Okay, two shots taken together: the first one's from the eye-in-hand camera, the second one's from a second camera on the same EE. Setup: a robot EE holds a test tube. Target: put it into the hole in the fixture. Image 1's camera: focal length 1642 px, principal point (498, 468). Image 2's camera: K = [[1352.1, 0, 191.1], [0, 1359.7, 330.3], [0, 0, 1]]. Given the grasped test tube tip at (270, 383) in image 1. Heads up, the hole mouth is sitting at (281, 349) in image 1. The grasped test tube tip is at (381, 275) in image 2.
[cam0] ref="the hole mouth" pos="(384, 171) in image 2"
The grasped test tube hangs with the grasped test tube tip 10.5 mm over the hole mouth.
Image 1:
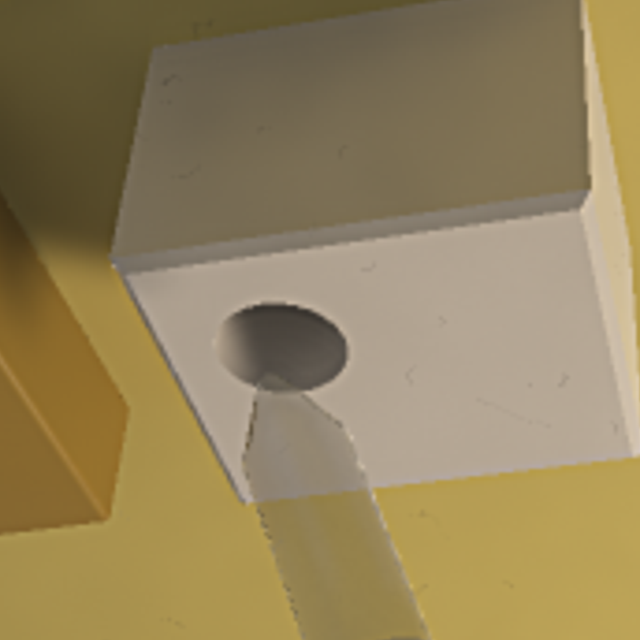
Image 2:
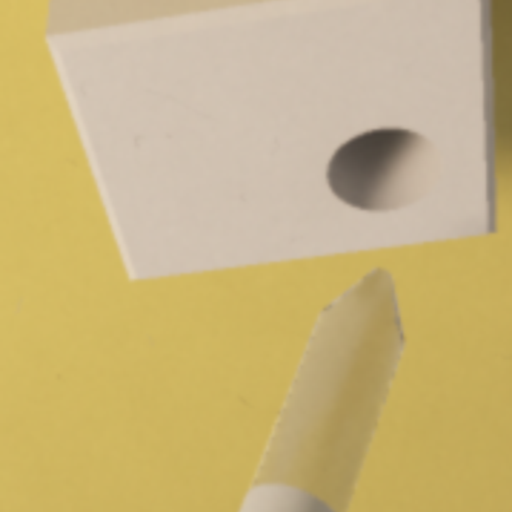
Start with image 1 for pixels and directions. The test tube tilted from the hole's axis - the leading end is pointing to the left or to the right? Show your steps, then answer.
Leading end at (270, 383)
20 mm back along its center line: (330, 541)
If it were straight, that would be at (251, 554)
The difference has a component of 77.3 px to the right
At about 11.34 px/mm, that's 77.3 / 11.34 = 6.8 mm
Its tail end leans asin(6.8 / 20) = 20° that way, so its leading end points to the left
Answer: left

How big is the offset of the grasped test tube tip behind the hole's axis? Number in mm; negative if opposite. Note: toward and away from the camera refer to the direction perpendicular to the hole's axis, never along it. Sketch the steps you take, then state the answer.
Image 1: leading end at (270, 383), hole at (281, 349)
Image 2: leading end at (381, 275), hole at (384, 171)
Let g be the gap along the axis, d the offset away from image 1's camera, and s the offset to the right in image 1
s ≈ -0.7 mm
In image 1 it looks 3.3 mm out along the axis: 0.75 g + 0.66 d = 3.3
In image 2 it looks 12.1 mm out along the axis: 0.71 g - 0.66 d - 0.26 s = 12.1
Solving: g = 10.4 mm, d = -6.8 mm
Answer: -6.8

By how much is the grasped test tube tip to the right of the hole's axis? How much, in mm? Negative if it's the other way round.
-0.7

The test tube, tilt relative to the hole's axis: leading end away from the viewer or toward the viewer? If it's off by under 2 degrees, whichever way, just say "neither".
away
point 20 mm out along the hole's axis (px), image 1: (264, 504)
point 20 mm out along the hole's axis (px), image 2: (400, 299)
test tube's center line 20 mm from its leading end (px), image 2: (333, 405)
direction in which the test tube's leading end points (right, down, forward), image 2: [0.35, -0.73, 0.59]
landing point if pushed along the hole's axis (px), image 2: (374, 211)
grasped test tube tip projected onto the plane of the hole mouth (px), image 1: (279, 303)

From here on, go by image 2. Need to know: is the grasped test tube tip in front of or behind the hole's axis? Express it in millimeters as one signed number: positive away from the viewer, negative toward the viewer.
6.6

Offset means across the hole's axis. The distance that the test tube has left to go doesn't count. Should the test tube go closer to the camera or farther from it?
Closer
